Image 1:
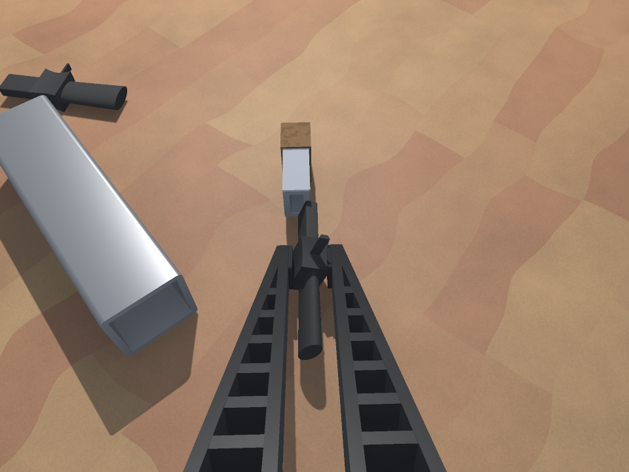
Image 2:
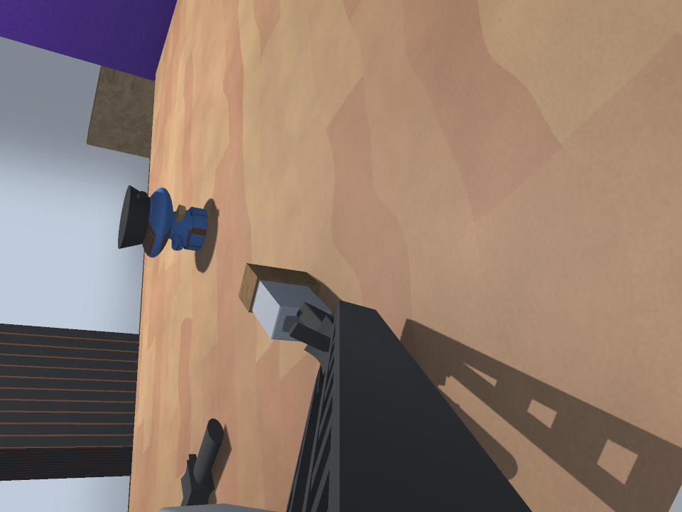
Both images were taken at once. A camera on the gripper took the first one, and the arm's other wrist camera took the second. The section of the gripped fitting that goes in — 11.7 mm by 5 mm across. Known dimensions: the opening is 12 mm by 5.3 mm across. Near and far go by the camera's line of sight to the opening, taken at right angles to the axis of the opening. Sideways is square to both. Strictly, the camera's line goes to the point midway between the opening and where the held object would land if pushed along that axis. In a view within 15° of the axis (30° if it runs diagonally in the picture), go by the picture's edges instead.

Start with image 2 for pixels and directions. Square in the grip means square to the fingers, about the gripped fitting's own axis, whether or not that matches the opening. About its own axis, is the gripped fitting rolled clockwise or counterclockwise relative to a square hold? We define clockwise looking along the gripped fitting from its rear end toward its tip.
Clockwise

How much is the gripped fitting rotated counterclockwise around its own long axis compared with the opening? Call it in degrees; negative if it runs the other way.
-18.5

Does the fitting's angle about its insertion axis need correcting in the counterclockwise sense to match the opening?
Yes.

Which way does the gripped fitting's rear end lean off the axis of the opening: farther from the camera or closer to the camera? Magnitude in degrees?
0.5° farther

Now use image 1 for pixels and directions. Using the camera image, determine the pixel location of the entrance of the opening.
(297, 204)

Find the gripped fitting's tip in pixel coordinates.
(307, 209)

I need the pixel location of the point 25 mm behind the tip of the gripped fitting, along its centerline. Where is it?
(308, 261)

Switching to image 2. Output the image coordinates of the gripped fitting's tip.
(314, 315)

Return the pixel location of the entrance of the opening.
(302, 325)

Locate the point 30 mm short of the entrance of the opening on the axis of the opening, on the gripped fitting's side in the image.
(342, 374)

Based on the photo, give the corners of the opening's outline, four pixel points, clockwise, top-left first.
(286, 316), (322, 319), (317, 335), (282, 332)

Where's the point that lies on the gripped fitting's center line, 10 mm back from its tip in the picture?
(326, 329)

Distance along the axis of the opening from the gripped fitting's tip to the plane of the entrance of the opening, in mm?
1 mm

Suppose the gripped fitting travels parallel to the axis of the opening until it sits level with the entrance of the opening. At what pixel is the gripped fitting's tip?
(313, 314)

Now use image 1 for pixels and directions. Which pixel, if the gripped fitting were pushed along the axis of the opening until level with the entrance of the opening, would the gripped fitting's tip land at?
(307, 207)

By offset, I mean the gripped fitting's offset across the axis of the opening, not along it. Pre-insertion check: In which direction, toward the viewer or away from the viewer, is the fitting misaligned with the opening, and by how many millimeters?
Away from the viewer, 2 mm

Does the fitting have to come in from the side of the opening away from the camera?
Yes

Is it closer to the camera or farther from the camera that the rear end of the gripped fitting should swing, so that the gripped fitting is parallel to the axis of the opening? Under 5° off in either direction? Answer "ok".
ok
